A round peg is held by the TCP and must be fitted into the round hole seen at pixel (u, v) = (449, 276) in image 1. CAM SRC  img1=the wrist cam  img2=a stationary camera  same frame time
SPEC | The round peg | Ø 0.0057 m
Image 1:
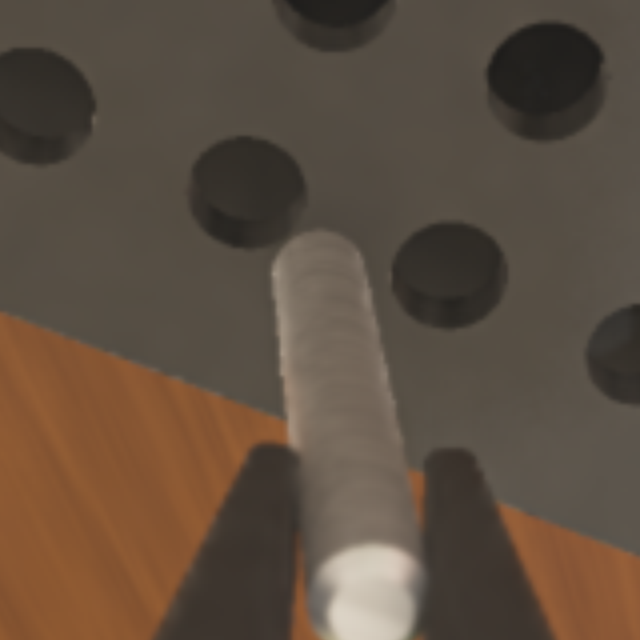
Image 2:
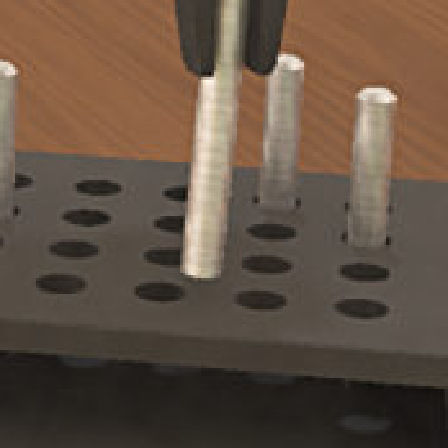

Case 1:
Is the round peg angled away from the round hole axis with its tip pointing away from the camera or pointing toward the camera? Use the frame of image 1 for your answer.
away
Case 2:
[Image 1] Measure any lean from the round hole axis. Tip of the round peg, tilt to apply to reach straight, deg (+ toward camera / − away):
4.4°
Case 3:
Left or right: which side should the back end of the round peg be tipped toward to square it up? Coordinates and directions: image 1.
Left
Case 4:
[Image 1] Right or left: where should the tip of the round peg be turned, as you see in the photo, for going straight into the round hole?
right
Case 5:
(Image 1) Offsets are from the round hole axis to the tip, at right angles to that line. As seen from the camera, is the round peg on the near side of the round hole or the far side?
near
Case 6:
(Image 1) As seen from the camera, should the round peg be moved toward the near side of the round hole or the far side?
far
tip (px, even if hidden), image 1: (318, 269)
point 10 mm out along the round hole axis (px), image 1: (454, 348)
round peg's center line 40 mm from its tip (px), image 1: (367, 582)
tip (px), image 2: (200, 278)
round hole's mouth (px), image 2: (260, 300)
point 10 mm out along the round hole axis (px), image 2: (264, 232)
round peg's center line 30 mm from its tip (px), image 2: (222, 64)
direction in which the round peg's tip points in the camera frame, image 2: [-0.08, 0.98, 0.19]
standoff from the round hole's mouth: 3.1 mm
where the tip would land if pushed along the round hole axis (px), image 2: (199, 299)
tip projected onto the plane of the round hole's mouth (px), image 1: (319, 248)
